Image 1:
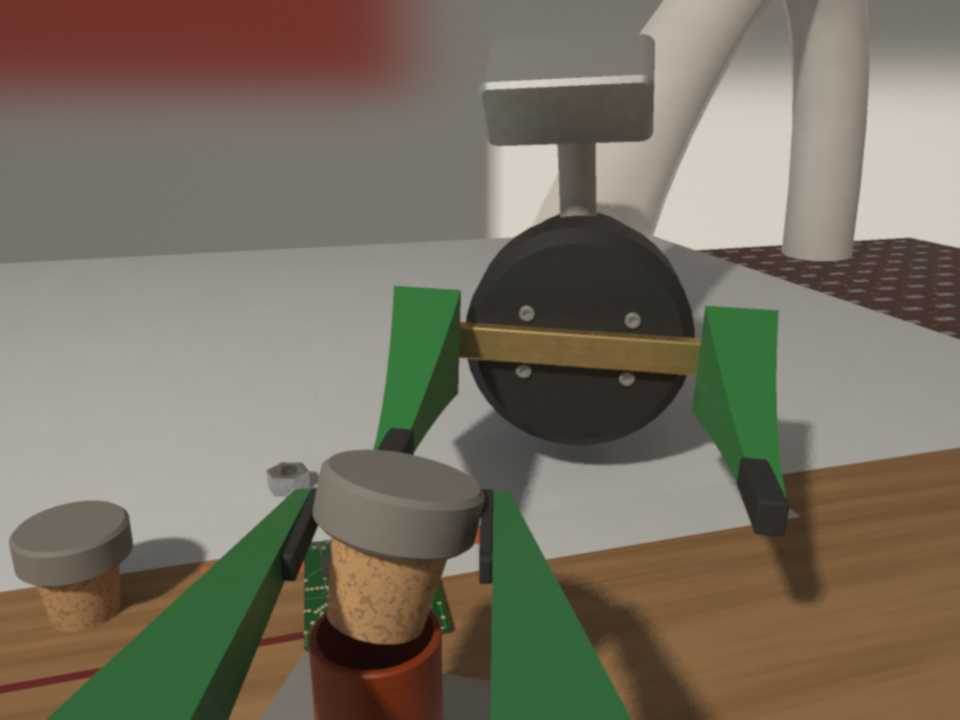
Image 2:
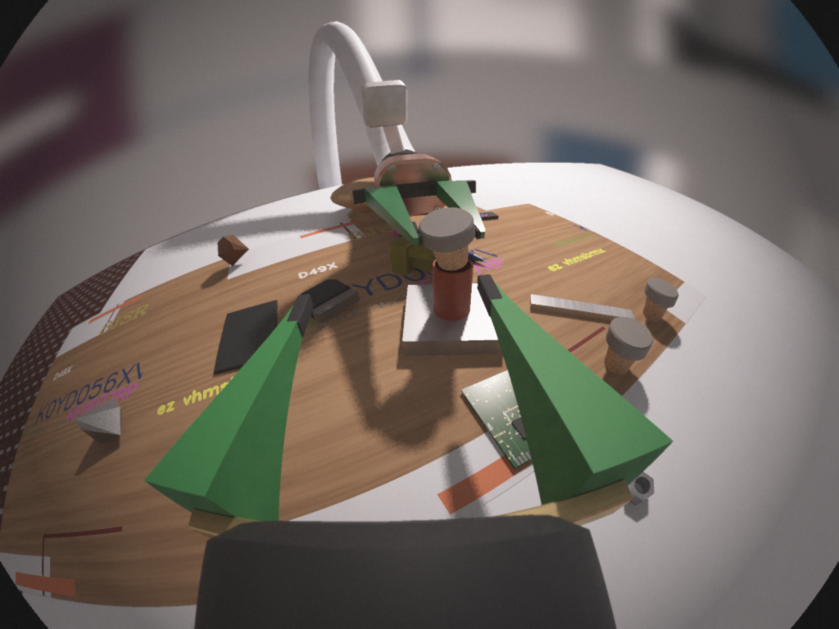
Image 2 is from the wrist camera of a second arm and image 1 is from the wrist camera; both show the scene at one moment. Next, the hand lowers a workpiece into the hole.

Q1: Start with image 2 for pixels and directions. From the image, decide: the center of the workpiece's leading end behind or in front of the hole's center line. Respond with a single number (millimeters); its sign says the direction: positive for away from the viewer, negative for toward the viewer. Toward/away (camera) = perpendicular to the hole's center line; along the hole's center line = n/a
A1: 0.0

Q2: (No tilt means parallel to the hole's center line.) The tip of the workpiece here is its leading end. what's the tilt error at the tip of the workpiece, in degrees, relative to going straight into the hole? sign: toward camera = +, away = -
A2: -14°

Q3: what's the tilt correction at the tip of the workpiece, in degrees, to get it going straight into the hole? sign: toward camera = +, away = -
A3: +14°

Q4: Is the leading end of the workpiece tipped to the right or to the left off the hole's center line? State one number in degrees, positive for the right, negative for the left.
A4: 8

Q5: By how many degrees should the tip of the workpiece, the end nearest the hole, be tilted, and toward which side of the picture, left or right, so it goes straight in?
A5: 8° to the left
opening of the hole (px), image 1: x=375, y=630
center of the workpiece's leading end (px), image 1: x=375, y=618
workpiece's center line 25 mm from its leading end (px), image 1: x=403, y=480
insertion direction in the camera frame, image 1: [0.00, 0.95, 0.31]
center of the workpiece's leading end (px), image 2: x=452, y=260
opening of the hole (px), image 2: x=452, y=263
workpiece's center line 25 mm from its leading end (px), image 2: x=446, y=223
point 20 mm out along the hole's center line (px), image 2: x=453, y=230
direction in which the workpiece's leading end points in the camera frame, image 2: [0.21, 0.62, 0.76]
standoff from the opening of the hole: 2.5 mm
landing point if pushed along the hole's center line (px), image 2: x=452, y=264
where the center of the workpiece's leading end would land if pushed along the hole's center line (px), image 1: x=376, y=630

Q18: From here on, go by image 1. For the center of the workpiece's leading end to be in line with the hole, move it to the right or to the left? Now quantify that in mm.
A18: left, 0.1 mm

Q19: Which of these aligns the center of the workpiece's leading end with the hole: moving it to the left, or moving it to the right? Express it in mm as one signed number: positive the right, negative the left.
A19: -0.1

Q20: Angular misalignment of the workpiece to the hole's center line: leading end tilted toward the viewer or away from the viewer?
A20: toward

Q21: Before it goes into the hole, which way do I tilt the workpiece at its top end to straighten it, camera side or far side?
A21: Camera side
